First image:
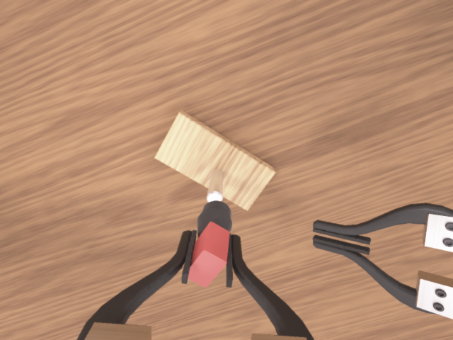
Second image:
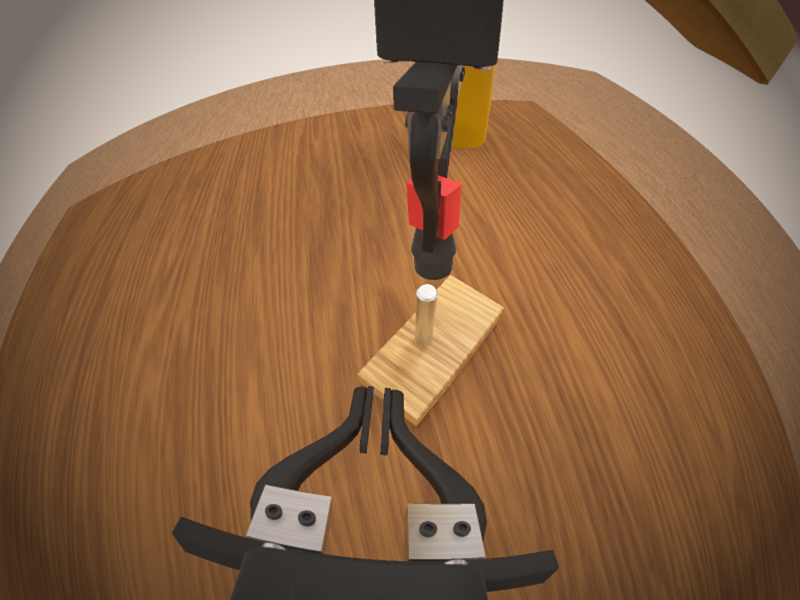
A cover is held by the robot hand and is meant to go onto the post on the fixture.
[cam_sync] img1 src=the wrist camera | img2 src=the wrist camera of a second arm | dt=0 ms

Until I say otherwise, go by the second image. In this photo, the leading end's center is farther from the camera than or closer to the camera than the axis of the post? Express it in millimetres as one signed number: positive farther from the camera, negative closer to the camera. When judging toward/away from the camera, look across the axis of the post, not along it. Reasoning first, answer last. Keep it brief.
The second image: leading end at [433, 266], post at [427, 291]
The first image: leading end at [216, 212], post at [214, 199]
Let g be the gap along the axis, d the offset away from the second image's camera, and s the offset to the right in the second image
s ≈ 2.1 mm
In the second image it looks 12.1 mm out along the axis: 0.6 g + 0.8 d - 0.01 s = 12.1
In the first image it looks 2.3 mm across the axis (right is positive): -0.99 d - 0.12 s = 2.3
Solving: g = 23.6 mm, d = -2.6 mm
So: -2.6

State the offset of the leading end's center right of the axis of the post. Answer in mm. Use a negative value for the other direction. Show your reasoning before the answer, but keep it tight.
Leading end at [433, 266], post at [427, 291]
Gap along the axis ≈ 23.8 mm
Pushed straight on, it lands at [430, 295]
Its miss has a component of 3.9 px right
Scale that way ≈ 1.85 px/mm
Offset = 3.9 / 1.85 = 2.1 mm
So: 2.1

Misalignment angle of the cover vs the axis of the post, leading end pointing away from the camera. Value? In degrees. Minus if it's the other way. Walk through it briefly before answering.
Leading end at [433, 266]
10 mm back along its center line: [433, 251]
If it were straight, that would be at [434, 252]
The difference has a component of 1.3 px farther from the camera
At about 1.58 px/mm, that's 1.3 / 1.58 = 0.8 mm
Its tail end leans asin(0.8 / 10) = 5° that way, so its leading end points closer to the camera
So: -5
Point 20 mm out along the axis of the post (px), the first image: [213, 212]
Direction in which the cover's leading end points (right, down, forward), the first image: [0.08, -0.37, 0.93]
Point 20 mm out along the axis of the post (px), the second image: [429, 267]
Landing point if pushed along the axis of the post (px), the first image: [218, 196]

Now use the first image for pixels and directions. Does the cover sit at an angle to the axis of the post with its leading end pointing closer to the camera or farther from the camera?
Closer

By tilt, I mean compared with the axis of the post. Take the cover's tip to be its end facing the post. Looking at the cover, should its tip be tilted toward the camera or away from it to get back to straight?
away
